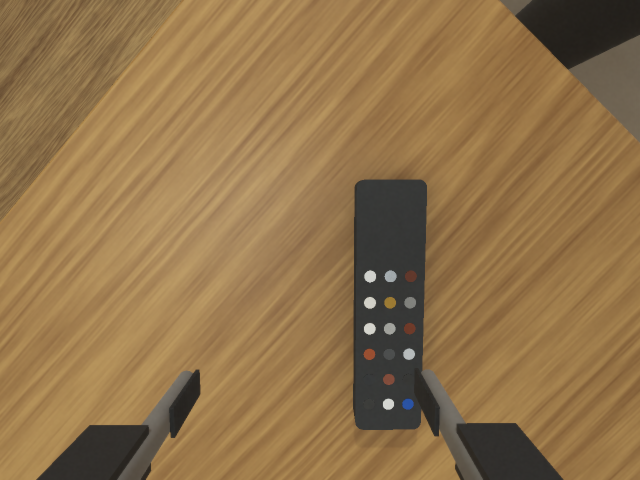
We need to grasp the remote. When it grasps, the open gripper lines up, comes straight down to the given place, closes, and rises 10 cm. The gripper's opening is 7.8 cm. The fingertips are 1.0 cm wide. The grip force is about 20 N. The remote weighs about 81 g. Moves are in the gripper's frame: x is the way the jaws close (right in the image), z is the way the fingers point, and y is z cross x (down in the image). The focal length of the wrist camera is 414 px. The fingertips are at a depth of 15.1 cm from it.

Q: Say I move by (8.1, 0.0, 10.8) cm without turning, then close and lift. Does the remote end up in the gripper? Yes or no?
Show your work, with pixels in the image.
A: Open fingertips: (379, 300) and (504, 300)
Their height above the table: 0.5 cm
Way in: a finger hits the remote at (380, 298).
Answer: No

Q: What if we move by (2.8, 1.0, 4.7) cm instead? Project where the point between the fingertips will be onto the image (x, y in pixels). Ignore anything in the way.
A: (368, 356)

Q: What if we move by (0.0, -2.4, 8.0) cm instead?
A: (311, 272)

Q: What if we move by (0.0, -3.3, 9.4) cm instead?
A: (311, 252)

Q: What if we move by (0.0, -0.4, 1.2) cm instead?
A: (307, 355)

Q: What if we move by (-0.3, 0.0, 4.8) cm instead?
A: (303, 335)

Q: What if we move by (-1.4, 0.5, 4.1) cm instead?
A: (280, 351)
